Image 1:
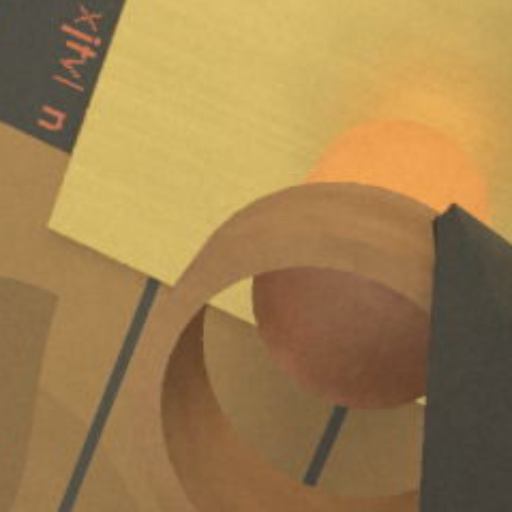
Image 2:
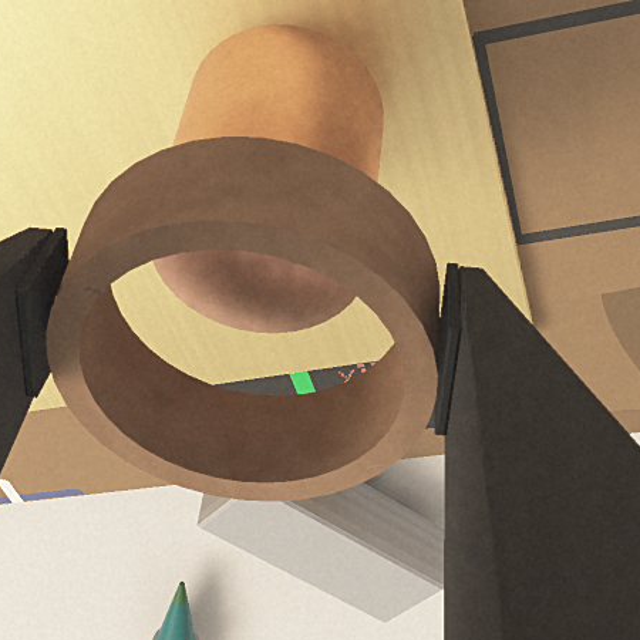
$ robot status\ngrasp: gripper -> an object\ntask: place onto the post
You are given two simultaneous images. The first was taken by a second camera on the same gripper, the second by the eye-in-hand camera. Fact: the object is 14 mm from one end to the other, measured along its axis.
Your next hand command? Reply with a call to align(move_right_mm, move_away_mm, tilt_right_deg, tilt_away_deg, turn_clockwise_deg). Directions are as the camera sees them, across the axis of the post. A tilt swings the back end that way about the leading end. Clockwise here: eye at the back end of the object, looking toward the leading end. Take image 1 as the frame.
align(-0.9, -1.5, -1, 0, 0)
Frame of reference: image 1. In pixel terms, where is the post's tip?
(359, 304)
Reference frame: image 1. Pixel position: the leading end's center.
(348, 355)
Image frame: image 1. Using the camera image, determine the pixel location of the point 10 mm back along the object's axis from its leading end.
(329, 407)
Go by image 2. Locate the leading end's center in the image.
(258, 290)
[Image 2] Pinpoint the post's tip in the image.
(258, 251)
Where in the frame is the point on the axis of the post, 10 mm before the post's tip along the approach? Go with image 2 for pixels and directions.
(246, 310)
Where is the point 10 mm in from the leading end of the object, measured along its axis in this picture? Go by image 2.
(246, 353)
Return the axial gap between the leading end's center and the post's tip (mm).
8 mm
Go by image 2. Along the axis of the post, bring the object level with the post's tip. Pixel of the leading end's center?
(268, 243)
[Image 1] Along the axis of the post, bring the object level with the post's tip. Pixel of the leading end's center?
(362, 318)
